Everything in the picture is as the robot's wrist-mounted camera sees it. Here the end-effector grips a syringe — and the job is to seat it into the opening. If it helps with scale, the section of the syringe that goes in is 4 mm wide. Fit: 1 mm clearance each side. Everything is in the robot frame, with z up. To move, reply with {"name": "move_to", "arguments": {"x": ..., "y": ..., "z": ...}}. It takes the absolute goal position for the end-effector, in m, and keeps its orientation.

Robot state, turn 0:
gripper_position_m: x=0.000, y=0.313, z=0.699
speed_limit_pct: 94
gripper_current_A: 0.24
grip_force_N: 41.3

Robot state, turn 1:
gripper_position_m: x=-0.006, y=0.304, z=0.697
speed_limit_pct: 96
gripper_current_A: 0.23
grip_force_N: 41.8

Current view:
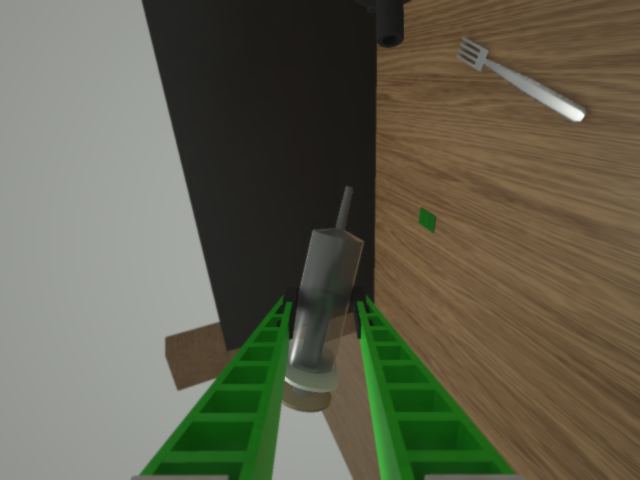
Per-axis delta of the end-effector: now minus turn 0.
x=-0.006, y=-0.009, z=-0.002
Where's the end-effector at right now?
x=-0.006, y=0.304, z=0.697
